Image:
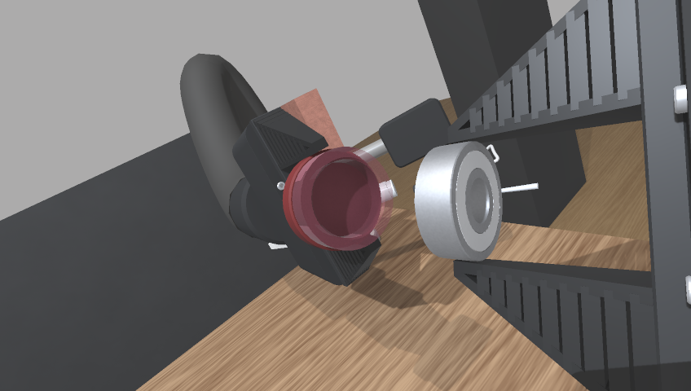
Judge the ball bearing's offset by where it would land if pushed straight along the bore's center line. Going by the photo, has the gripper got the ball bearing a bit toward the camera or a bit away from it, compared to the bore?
A bit away from the camera, 8 mm.

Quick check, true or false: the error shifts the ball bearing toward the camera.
False

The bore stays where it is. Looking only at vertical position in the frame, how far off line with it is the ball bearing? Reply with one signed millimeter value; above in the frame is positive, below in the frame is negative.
-4 mm

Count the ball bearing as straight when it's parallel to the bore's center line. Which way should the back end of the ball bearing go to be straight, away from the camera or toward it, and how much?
Toward the camera, 17 degrees.

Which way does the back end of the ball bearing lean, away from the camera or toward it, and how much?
Away from the camera, 17 degrees.
